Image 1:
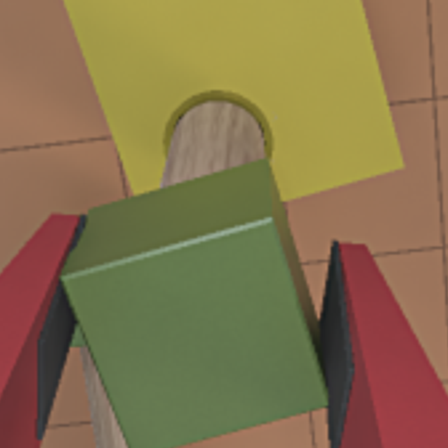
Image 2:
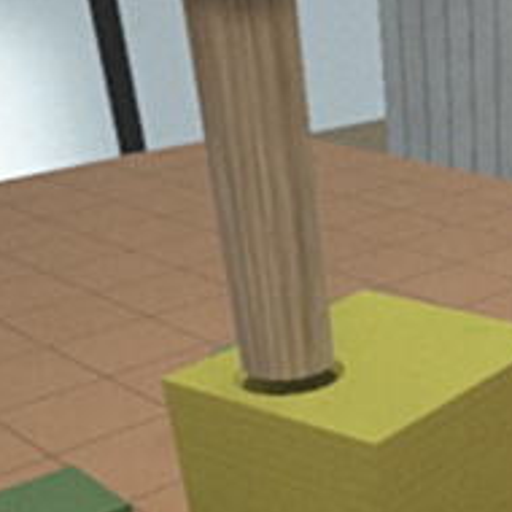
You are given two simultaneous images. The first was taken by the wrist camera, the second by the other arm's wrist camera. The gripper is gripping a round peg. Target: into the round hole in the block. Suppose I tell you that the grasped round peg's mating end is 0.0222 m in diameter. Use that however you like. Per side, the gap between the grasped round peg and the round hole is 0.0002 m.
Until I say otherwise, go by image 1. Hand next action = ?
It's lined up and straight, so guide it straight in.
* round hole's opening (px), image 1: (218, 144)
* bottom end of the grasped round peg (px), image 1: (218, 146)
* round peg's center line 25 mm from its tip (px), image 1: (215, 176)
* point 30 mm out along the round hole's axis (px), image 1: (214, 180)
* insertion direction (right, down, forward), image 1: [-0.02, -0.36, 0.93]
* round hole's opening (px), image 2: (288, 373)
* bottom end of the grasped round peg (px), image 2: (288, 361)
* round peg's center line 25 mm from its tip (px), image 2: (273, 254)
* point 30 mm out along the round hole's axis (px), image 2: (271, 245)
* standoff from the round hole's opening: 2.9 mm
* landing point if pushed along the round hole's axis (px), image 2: (289, 372)
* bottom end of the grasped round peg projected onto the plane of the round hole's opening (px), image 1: (218, 143)
